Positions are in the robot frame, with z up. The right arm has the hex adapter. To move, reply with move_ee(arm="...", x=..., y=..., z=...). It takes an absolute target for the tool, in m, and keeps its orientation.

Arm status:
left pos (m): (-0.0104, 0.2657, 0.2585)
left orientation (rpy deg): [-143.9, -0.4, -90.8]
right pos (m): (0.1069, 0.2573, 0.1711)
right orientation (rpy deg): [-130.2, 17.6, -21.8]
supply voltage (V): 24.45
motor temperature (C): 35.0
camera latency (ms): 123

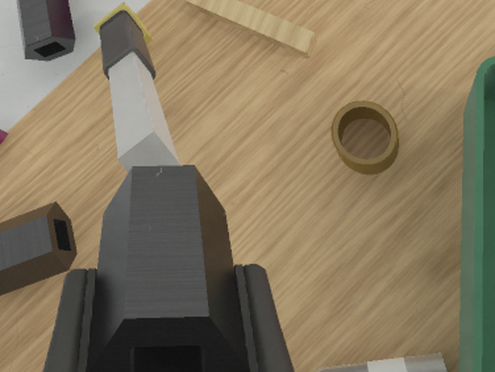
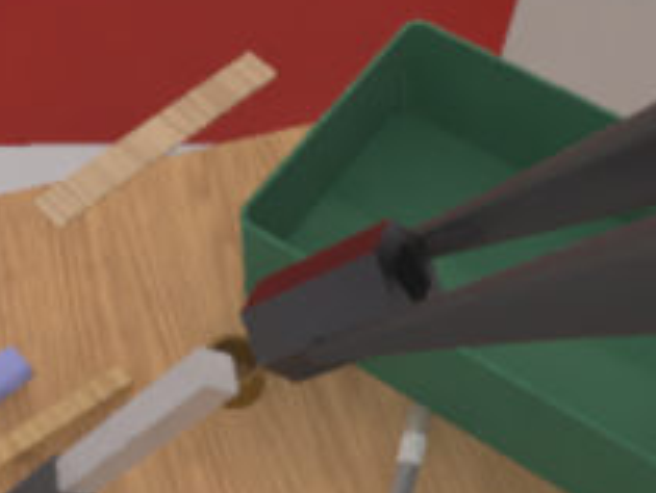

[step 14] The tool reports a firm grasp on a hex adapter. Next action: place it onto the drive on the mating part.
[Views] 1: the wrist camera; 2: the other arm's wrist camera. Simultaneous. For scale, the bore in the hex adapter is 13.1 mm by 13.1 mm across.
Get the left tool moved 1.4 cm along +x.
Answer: move_ee(arm="left", x=0.0036, y=0.2657, z=0.2585)
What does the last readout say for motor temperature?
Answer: 35.0 C
